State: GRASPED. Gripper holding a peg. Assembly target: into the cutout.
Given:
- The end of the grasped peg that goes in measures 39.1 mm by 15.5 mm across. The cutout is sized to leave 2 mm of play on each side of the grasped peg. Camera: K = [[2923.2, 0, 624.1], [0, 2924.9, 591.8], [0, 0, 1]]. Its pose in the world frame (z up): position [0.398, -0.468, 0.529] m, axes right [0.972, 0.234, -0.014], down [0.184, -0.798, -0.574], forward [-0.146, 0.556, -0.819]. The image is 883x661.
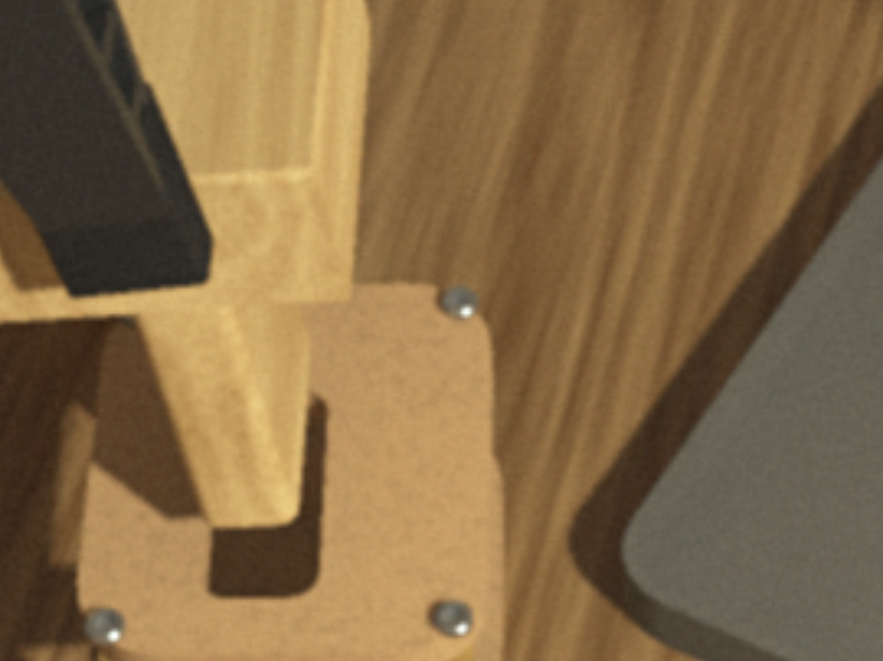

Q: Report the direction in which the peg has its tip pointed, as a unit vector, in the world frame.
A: [0.08, 0.01, -1.00]
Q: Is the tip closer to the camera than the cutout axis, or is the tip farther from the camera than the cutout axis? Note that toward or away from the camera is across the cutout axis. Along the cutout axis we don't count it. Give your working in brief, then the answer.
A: Tip at (258, 430), cutout at (265, 492)
Gap along the axis ≈ 10.1 mm
Pushed straight in, it lands at (265, 468)
Its miss has a component of 23.7 px farther from the camera
Scale that way ≈ 4.76 px/mm
Offset = 23.7 / 4.76 = 5.0 mm
So: farther
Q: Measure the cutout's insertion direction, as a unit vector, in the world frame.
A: [0.00, 0.00, -1.00]
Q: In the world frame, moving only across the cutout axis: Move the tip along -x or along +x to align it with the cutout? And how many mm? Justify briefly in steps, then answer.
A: Move right ≈ -0.7 mm, along [0.90, 0.44, 0.00]
Move farther from the camera ≈ -5.0 mm, along [-0.44, 0.90, 0.00]
x: -0.7 × 0.9 + -5.0 × -0.44 = 1.6 mm
So: +x, 1.6 mm
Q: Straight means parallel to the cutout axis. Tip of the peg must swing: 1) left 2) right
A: 1
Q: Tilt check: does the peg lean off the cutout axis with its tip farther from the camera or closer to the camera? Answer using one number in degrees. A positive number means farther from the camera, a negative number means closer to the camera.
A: -2
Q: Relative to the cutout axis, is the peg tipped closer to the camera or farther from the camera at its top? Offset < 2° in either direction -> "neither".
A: neither
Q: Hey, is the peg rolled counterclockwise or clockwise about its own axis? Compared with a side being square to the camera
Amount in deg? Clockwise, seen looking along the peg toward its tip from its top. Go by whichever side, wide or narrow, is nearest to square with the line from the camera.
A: clockwise, 18°
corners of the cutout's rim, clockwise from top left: (215, 392), (329, 389), (318, 597), (198, 600)
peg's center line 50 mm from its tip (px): (192, 222)
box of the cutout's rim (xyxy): [198, 389, 329, 600]
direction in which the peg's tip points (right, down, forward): [0.10, 0.58, 0.81]
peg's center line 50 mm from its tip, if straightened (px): (219, 223)
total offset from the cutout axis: 5.0 mm
